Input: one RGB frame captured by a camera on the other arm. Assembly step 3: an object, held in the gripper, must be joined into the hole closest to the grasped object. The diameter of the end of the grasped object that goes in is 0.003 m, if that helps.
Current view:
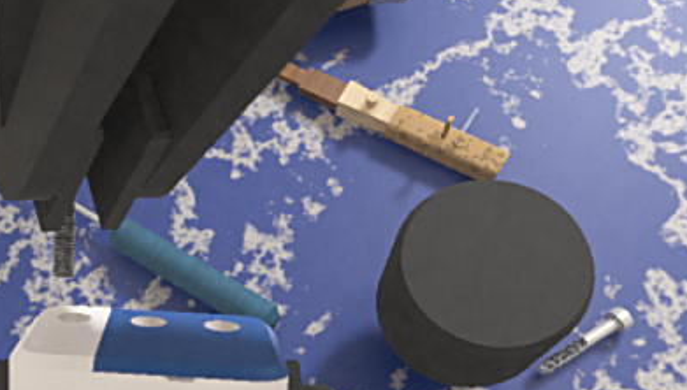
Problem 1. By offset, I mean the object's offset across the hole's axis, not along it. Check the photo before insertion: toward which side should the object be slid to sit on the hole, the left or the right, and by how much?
The right, 1.6 mm
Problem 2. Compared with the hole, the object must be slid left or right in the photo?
Right
